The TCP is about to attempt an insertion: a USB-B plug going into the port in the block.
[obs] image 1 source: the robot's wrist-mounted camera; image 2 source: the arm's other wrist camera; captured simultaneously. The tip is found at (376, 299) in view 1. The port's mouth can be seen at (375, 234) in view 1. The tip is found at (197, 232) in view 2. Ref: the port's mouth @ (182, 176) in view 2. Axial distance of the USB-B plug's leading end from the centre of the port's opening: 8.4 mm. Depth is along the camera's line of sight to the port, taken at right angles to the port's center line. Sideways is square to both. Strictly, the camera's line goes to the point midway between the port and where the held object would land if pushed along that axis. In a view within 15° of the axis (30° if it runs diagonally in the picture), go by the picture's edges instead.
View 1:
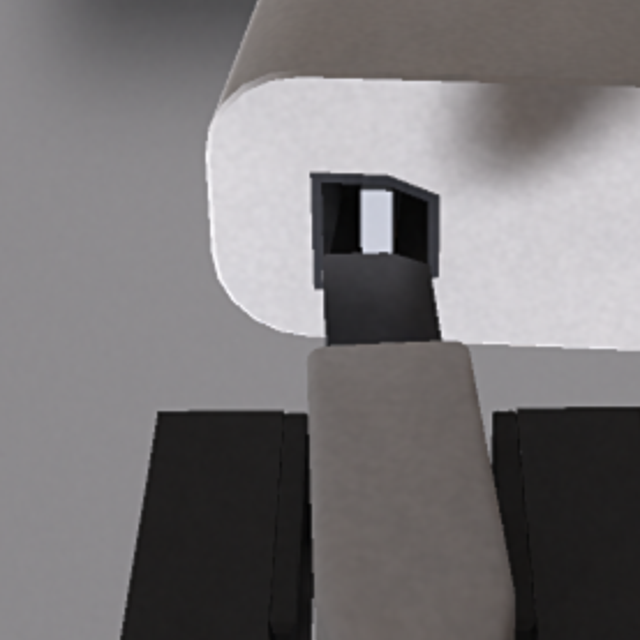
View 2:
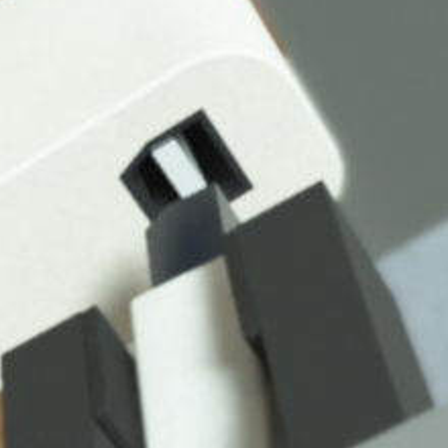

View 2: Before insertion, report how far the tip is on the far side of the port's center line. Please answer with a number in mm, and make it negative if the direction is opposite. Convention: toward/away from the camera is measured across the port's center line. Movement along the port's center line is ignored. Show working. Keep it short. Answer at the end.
View 2: tip at (197, 232), port at (182, 176)
View 1: tip at (376, 299), port at (375, 234)
Let g be the gap along the axis, d the offset away from view 2's camera, and s the offset to the right in view 2
s ≈ -0.8 mm
In view 2 it looks 4.8 mm out along the axis: 0.55 g + 0.83 d = 4.8
In view 1 it looks 4.4 mm out along the axis: 0.54 g - 0.84 d = 4.4
Solving: g = 8.4 mm, d = 0.2 mm
Answer: 0.2
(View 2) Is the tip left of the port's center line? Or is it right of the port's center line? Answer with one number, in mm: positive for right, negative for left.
-0.8
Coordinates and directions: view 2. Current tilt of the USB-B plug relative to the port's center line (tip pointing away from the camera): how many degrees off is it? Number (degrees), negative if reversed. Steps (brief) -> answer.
Tip at (197, 232)
20 mm back along its center line: (223, 384)
If it were straight, that would be at (258, 369)
The difference has a component of 1.9 px away from the camera
At about 10.06 px/mm, that's 1.9 / 10.06 = 0.2 mm
Its rear end leans asin(0.2 / 20) = 1° that way, so its tip points towards the camera
Answer: -1
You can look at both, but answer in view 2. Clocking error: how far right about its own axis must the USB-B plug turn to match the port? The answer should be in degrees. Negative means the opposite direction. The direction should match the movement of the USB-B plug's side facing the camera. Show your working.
Across its tip, its midline runs from (159, 251) to (236, 213)
Matched to the port, that would run from (159, 251) to (236, 213)
So it's rolled about 0°
Answer: 0
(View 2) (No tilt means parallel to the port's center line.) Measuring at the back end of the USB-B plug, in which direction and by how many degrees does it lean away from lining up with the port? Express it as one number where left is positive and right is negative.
+8°
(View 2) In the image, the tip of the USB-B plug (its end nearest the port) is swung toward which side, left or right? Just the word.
right
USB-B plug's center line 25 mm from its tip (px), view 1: (404, 569)
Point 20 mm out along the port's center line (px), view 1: (347, 407)
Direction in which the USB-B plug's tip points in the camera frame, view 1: [-0.06, -0.42, 0.91]
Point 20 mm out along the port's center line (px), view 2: (239, 302)
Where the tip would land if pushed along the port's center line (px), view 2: (175, 182)
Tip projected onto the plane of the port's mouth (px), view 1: (386, 233)
